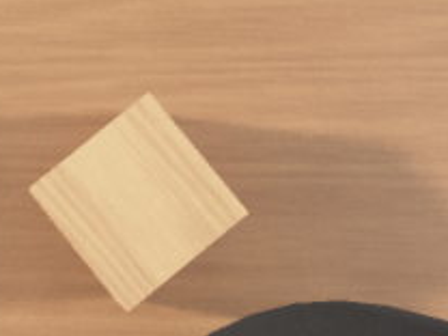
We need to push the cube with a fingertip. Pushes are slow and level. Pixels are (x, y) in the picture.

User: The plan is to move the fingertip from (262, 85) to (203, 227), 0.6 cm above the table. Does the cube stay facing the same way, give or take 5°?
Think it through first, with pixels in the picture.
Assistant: In the picture, it goes mostly down.
The center of mass is at (129, 202). Projected to the push's height, it's at (125, 203).
The push's line passes right of the center of mass.
Pushing down, right of the center of mass, turns it clockwise.
Answer: No.
